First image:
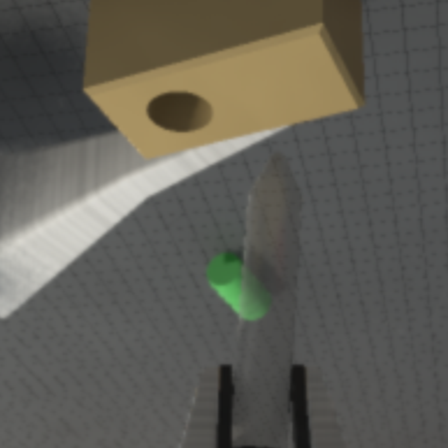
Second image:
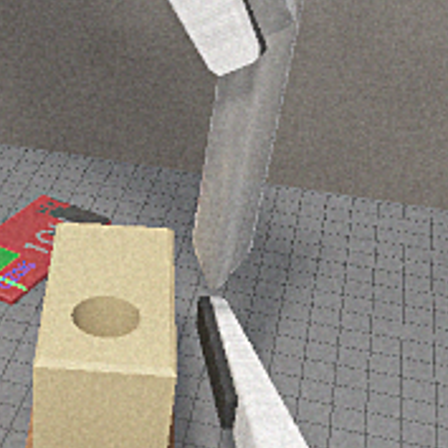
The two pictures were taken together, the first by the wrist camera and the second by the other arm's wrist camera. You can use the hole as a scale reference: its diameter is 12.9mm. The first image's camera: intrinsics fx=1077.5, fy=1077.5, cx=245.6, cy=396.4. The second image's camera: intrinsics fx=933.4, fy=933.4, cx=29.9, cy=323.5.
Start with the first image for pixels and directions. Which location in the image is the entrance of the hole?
[180, 112]
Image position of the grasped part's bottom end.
[278, 155]
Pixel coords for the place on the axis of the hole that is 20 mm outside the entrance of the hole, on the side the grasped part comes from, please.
[176, 201]
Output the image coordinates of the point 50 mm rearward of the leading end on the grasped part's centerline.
[262, 384]
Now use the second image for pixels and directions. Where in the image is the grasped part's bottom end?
[214, 283]
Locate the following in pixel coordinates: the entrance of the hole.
[106, 316]
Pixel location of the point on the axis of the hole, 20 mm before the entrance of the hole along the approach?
[111, 224]
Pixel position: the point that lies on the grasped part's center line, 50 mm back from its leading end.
[259, 40]
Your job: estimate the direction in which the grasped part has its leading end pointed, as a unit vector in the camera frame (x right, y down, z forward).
[-0.01, 0.74, 0.67]
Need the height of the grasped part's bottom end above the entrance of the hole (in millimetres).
0.2 mm
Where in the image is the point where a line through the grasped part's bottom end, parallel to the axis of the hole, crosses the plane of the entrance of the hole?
[214, 284]
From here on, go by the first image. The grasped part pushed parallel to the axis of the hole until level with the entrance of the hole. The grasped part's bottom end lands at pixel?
[278, 154]
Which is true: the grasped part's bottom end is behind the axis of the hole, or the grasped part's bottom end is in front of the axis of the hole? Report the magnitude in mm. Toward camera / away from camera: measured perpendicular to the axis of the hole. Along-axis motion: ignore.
Behind, 13.5 mm
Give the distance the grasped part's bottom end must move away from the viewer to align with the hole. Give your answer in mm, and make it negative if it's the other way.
-13.5
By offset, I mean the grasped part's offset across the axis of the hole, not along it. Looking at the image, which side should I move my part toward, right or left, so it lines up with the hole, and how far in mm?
Left, 19.7 mm
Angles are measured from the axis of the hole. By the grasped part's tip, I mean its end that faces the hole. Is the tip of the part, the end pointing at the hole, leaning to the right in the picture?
Yes
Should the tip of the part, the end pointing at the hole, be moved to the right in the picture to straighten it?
No
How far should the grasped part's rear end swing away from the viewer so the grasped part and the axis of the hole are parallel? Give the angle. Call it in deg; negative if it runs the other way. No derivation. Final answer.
-3
